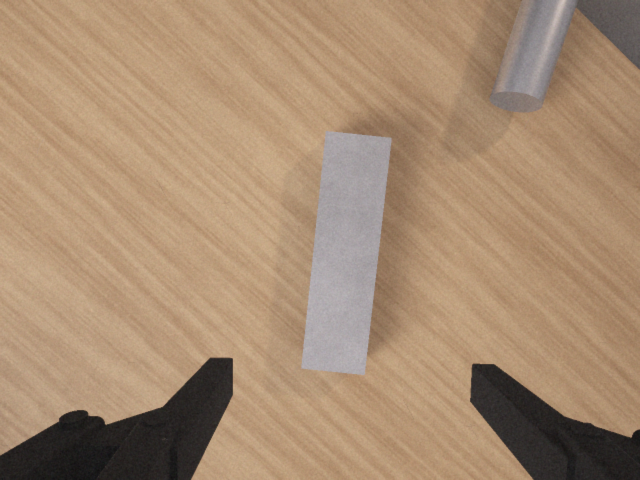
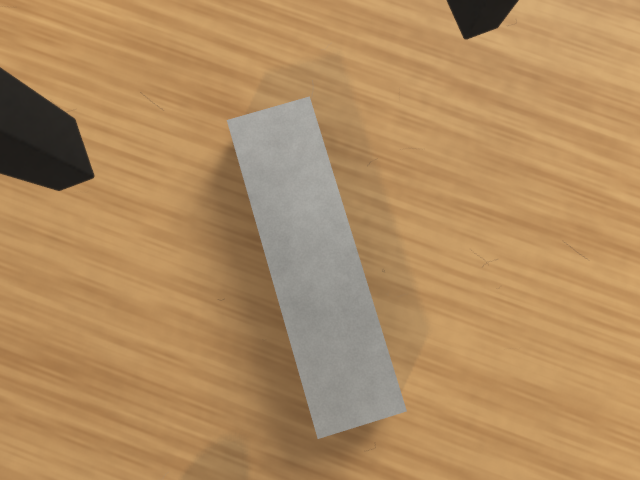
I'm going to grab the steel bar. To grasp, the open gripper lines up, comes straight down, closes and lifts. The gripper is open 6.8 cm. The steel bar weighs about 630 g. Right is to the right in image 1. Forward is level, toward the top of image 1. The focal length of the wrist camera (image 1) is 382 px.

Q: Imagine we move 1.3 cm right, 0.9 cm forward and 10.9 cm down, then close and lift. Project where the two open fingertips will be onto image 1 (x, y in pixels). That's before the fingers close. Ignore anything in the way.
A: [298, 280] and [418, 283]

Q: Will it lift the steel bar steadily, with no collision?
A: Yes
